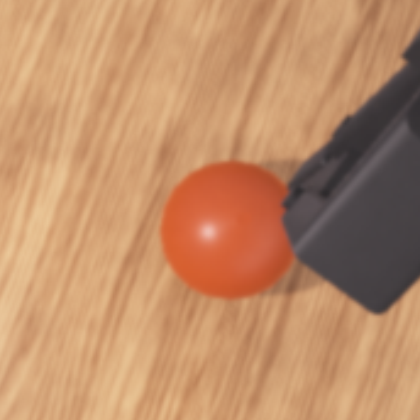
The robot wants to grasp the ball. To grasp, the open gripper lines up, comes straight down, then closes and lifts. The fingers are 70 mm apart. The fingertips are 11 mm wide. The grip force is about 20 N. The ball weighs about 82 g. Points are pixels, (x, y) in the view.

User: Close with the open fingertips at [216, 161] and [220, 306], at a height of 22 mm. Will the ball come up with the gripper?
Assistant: Yes
